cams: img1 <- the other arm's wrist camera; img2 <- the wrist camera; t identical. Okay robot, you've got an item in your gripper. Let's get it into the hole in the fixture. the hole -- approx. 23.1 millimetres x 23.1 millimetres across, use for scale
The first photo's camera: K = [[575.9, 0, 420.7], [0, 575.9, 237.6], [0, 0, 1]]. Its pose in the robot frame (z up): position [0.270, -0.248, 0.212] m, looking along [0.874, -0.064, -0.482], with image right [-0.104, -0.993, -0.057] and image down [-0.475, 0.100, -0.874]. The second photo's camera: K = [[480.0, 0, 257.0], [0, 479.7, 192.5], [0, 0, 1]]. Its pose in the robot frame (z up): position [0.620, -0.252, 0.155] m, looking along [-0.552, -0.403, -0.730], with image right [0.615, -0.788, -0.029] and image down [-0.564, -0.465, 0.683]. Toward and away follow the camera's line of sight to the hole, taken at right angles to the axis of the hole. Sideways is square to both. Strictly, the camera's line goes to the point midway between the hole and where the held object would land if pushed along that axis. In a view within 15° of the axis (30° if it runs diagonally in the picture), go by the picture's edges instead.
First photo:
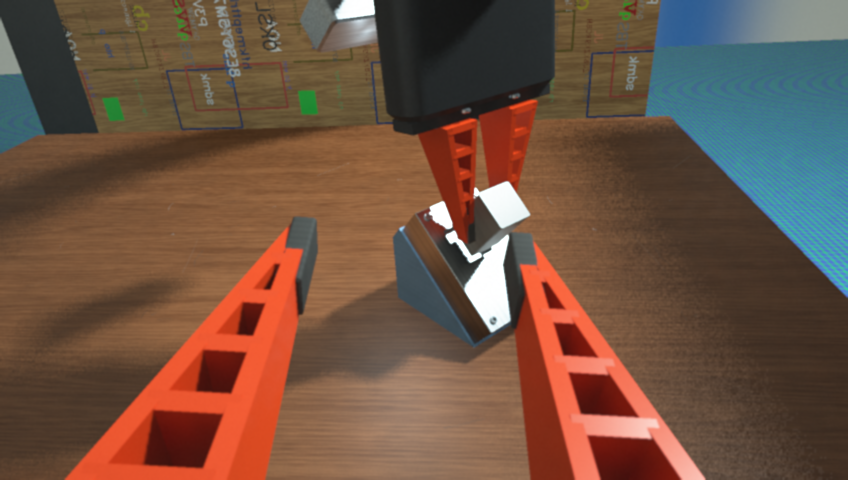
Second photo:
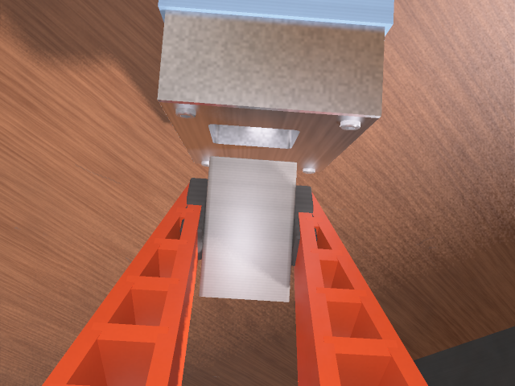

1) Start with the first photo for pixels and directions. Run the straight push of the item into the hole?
Yes. It's lined up and straight, so push it straight in.
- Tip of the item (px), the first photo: (474, 234)
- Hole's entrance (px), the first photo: (468, 240)
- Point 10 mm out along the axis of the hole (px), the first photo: (476, 232)
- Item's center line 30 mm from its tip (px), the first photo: (500, 208)
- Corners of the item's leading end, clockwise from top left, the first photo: (450, 224), (478, 212), (499, 243), (471, 257)
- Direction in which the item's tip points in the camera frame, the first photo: [-0.38, 0.44, 0.81]
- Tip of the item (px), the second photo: (252, 166)
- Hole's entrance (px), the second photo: (253, 137)
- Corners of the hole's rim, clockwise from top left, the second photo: (207, 123), (300, 130), (291, 148), (213, 143)
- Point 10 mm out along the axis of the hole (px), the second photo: (250, 173)
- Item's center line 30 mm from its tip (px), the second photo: (244, 278)
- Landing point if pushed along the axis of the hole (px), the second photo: (254, 137)
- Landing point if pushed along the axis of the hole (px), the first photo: (468, 240)
